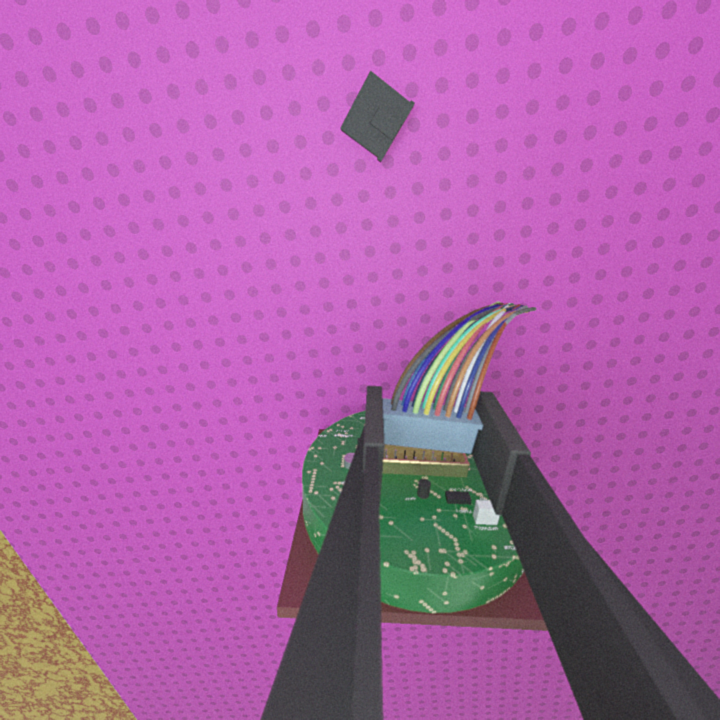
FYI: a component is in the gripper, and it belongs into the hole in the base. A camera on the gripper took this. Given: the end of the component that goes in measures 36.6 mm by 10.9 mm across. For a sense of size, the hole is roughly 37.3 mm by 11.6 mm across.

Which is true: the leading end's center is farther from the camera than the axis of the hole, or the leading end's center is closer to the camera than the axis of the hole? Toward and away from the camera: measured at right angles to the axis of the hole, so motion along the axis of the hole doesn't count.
closer
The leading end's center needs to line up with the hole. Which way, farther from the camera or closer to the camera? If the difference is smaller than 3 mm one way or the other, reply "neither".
farther
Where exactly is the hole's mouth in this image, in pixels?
(420, 451)
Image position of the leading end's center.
(424, 440)
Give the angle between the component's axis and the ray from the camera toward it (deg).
54.8
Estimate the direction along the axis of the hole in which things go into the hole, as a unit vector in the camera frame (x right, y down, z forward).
[-0.04, 0.92, 0.39]
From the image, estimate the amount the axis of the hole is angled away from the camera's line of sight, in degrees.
53.0
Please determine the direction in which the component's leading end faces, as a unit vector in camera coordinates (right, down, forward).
[-0.11, 0.91, 0.41]
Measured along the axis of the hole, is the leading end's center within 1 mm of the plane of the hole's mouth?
no
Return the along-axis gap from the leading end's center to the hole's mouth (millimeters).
11.1
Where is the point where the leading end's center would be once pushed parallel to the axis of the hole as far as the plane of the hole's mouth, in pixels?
(421, 462)
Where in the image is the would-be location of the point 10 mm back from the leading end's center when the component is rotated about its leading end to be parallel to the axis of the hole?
(426, 419)
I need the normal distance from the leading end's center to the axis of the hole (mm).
7.2
